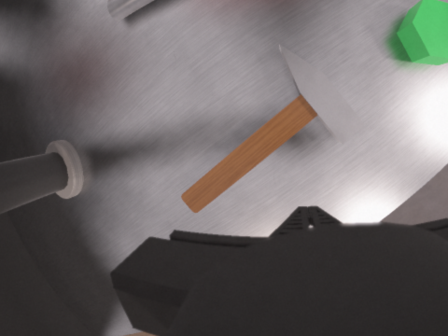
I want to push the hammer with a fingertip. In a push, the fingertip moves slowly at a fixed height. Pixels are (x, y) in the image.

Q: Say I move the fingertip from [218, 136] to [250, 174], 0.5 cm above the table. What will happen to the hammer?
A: It slides, and turns counterclockwise by about 20° (seen from above).
